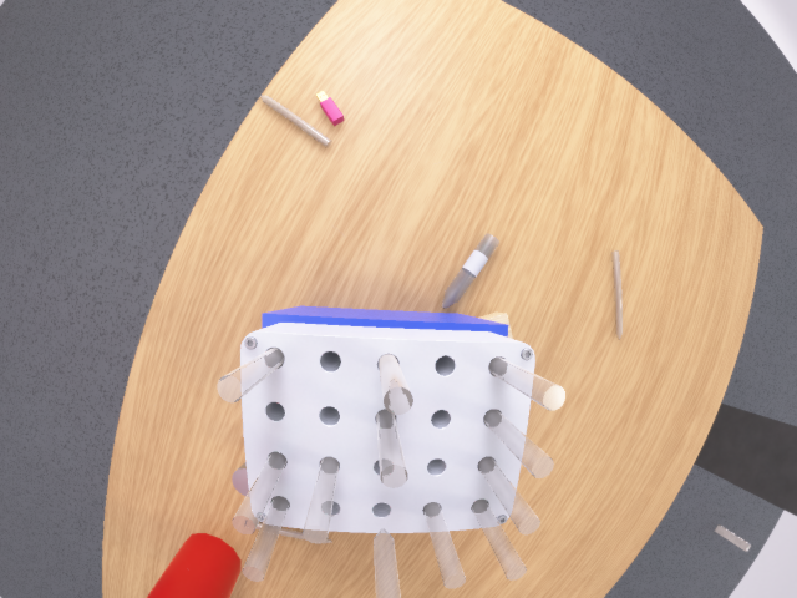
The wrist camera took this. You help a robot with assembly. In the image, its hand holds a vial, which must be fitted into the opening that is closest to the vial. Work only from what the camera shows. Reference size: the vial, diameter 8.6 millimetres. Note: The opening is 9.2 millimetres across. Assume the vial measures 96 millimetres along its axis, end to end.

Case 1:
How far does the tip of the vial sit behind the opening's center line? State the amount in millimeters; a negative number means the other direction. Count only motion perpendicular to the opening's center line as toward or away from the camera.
-3

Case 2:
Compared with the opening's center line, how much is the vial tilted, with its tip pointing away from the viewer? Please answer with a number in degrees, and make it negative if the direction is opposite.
0

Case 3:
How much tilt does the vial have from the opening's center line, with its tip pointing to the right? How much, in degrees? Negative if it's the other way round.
0

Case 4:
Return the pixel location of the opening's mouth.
[381, 510]

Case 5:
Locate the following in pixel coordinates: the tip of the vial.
[382, 530]

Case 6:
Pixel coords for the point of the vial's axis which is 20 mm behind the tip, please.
[385, 559]

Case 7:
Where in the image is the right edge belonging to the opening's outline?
[390, 509]

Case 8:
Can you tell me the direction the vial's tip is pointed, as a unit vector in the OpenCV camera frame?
[-0.08, -0.02, 1.00]

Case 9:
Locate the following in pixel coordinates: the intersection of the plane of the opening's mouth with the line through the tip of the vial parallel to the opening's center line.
[381, 505]

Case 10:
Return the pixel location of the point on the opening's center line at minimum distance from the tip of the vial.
[383, 535]
